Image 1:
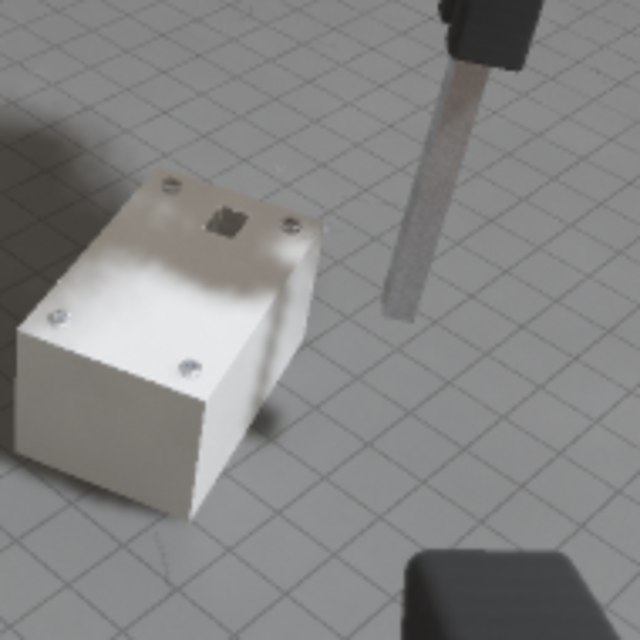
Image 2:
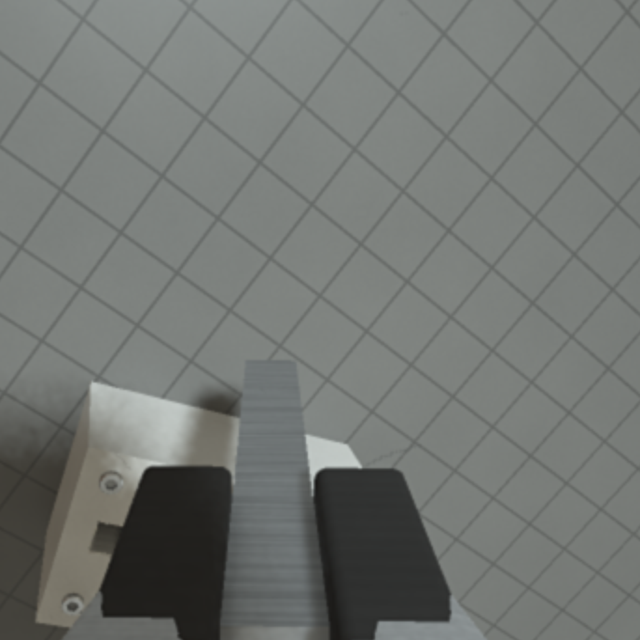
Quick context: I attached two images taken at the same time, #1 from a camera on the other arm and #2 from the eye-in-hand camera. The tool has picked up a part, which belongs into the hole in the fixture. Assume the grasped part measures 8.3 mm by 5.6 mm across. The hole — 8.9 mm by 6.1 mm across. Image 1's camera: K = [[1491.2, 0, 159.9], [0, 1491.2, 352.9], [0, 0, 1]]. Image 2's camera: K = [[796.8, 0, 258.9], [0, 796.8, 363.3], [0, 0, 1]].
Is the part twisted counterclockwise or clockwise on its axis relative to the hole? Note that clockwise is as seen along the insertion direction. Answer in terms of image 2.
counterclockwise
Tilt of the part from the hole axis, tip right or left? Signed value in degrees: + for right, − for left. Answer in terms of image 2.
10
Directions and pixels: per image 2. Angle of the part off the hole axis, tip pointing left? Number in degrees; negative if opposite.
-10
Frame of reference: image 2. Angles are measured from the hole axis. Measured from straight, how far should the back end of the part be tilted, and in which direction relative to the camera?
6°, away from the camera
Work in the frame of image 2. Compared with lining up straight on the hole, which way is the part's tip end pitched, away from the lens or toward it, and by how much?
Away from the lens, 6°
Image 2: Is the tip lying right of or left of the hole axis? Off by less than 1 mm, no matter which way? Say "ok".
right
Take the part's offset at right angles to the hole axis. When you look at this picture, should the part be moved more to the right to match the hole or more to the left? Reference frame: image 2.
left
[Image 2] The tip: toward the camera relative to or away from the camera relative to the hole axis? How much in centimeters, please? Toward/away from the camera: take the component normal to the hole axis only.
toward, 2.73 cm
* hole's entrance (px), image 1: (227, 221)
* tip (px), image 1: (396, 309)
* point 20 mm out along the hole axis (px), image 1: (238, 135)
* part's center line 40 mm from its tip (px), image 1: (457, 103)
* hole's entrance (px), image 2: (118, 541)
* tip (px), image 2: (270, 376)
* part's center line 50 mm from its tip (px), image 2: (272, 513)
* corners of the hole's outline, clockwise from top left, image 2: (98, 522), (146, 531), (137, 560), (89, 551)
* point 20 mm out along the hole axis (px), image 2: (120, 611)
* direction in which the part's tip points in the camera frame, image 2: [0.01, -0.28, 0.96]
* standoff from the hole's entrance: 0.50 cm
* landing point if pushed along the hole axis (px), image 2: (264, 366)
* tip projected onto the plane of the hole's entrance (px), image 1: (391, 330)
